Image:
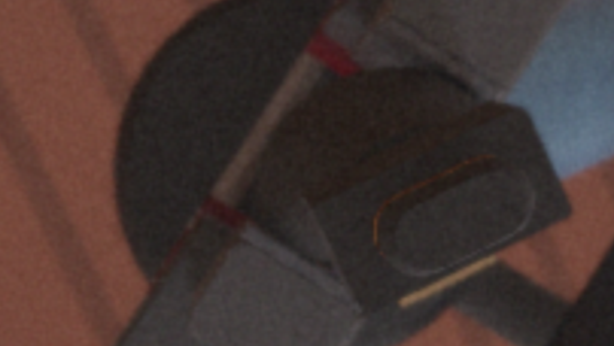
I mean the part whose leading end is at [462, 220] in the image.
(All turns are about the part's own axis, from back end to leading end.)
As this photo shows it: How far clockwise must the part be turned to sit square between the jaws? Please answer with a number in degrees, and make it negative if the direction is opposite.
-32
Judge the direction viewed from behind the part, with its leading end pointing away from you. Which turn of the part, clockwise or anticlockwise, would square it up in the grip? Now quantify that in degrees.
Clockwise, 32°
